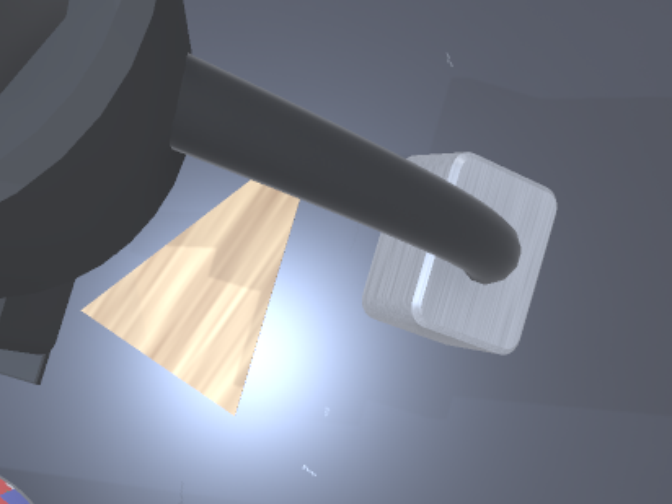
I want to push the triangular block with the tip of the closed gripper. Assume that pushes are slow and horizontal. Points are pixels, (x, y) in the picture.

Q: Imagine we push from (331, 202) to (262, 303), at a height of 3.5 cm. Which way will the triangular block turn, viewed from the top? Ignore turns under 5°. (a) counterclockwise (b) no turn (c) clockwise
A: b
